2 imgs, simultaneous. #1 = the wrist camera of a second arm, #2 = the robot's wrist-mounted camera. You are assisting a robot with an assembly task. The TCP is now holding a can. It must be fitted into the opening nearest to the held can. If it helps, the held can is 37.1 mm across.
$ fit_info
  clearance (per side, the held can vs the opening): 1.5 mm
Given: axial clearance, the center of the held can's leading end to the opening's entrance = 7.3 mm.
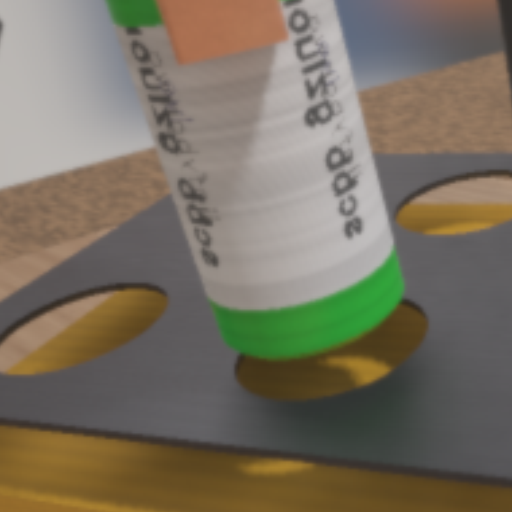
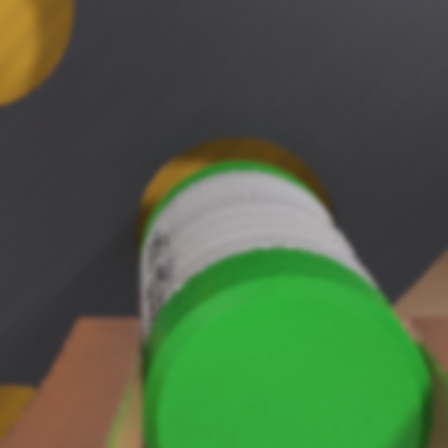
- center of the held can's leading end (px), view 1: [316, 313]
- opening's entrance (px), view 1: [332, 342]
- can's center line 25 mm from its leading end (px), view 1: [283, 202]
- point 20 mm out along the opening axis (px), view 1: [307, 257]
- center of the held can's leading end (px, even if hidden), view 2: [237, 253]
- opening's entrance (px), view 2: [235, 236]
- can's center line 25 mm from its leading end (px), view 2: [248, 291]
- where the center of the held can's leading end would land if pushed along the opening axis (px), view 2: [234, 243]
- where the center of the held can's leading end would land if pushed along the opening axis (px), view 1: [325, 344]

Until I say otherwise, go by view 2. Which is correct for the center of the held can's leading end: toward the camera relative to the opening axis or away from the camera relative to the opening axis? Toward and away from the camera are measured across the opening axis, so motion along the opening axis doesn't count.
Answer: away

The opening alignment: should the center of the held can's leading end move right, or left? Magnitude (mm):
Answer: 0.7 mm right
